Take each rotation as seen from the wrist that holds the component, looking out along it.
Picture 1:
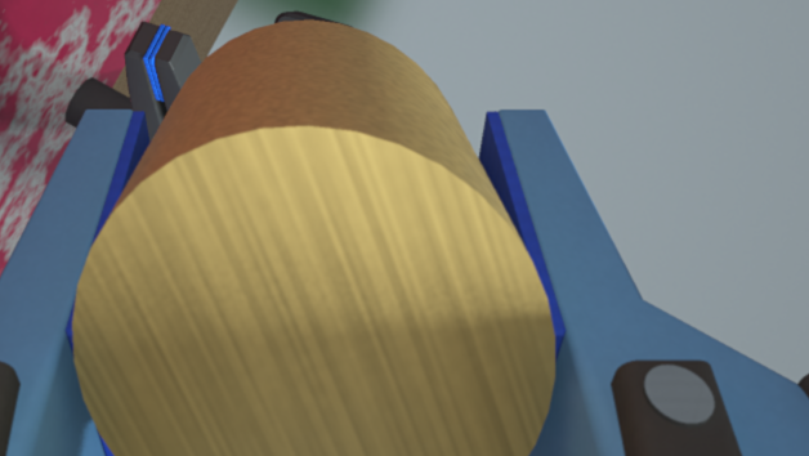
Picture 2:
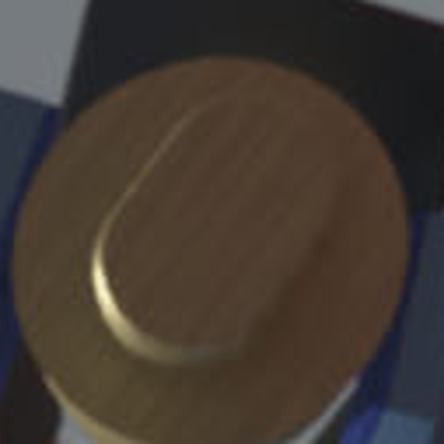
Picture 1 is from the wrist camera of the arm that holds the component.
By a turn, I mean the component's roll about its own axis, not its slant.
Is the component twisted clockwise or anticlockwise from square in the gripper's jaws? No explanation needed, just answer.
Anticlockwise
